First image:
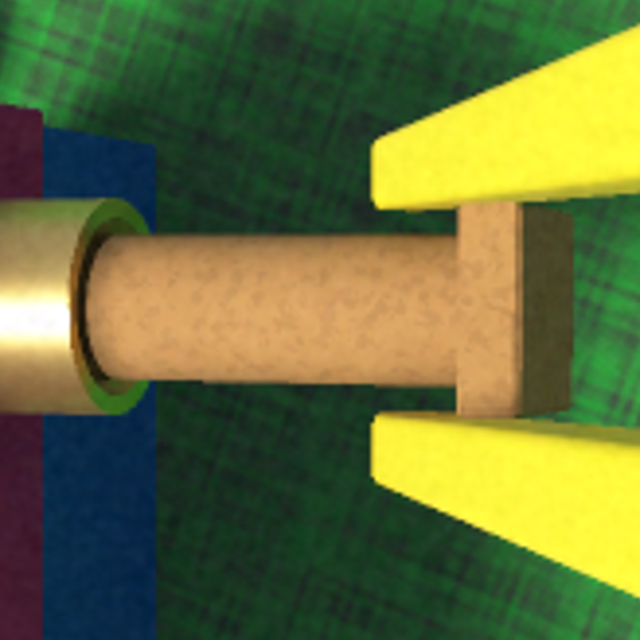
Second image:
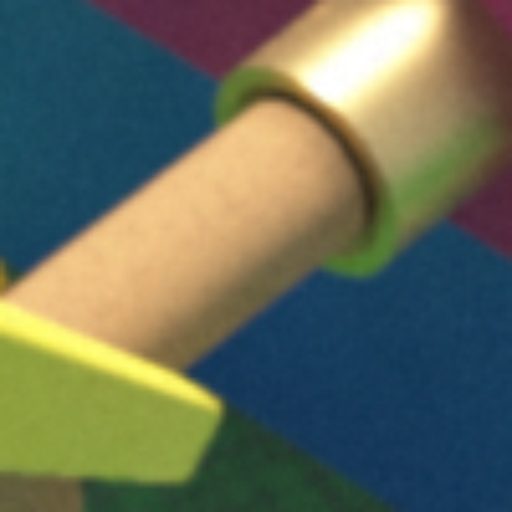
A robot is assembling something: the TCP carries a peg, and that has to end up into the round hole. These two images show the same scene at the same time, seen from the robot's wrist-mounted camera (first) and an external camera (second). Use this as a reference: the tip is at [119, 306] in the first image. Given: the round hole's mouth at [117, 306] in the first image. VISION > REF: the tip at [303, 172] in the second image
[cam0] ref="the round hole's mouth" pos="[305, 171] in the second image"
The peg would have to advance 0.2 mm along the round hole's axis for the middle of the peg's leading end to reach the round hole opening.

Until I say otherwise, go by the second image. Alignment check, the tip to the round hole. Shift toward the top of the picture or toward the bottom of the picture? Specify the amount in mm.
0 mm
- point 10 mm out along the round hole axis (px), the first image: [229, 306]
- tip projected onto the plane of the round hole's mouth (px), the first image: [117, 306]
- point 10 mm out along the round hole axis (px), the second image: [212, 244]
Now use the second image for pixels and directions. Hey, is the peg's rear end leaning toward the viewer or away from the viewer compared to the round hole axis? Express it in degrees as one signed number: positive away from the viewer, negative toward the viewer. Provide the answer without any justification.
0
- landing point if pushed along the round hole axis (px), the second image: [305, 171]
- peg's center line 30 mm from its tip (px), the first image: [469, 310]
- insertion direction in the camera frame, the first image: [-0.95, 0.00, 0.32]
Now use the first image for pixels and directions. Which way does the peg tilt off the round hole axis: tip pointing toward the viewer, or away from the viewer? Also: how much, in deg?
0°
